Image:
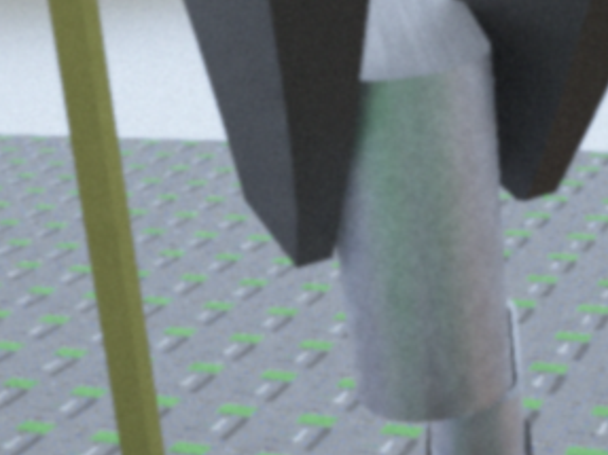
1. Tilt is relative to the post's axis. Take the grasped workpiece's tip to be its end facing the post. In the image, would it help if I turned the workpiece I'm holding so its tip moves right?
No

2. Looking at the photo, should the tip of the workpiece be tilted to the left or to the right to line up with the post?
To the left.

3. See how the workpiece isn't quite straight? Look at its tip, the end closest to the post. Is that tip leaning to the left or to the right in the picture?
Right

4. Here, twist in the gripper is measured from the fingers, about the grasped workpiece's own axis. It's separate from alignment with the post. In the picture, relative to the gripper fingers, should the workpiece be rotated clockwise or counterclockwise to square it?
It should be rotated counterclockwise.

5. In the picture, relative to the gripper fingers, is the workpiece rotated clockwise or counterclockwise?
It's rotated clockwise.

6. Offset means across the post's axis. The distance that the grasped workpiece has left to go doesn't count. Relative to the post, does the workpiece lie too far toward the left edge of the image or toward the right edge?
It lies too far toward the left edge.

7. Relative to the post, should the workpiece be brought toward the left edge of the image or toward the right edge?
It should be brought toward the right edge.

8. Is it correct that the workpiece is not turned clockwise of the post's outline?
Yes
